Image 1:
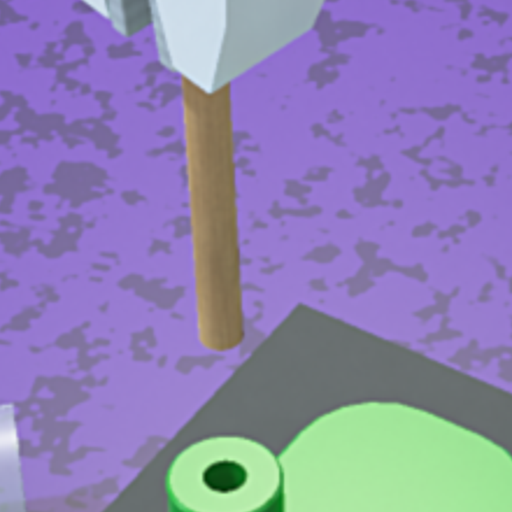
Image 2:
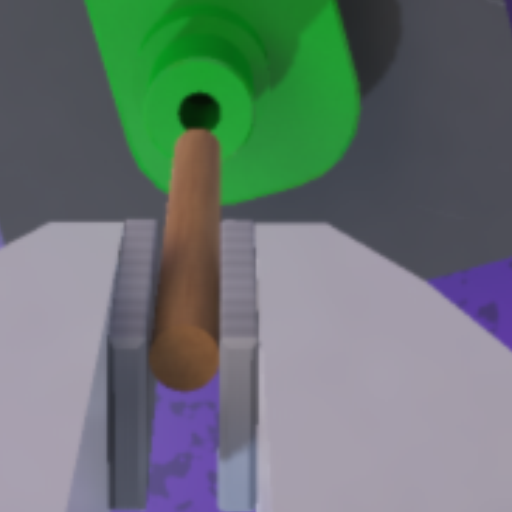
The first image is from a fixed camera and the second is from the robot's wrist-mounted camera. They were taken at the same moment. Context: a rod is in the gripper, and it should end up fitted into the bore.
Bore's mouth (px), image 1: (224, 476)
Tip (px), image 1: (221, 335)
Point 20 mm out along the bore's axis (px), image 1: (215, 334)
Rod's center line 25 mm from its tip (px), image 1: (209, 140)
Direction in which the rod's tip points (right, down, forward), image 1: [0.01, 0.75, 0.66]
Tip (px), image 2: (197, 151)
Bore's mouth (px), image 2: (199, 113)
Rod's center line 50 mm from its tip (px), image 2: (186, 331)
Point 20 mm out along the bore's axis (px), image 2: (196, 158)
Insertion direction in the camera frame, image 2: [-0.03, -0.20, 0.98]
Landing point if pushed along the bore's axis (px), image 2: (200, 108)
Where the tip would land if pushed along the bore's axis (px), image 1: (230, 474)

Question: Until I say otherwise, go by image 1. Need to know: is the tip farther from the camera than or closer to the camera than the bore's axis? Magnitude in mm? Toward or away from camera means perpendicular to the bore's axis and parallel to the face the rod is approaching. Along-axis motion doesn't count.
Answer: Farther, 0.3 mm
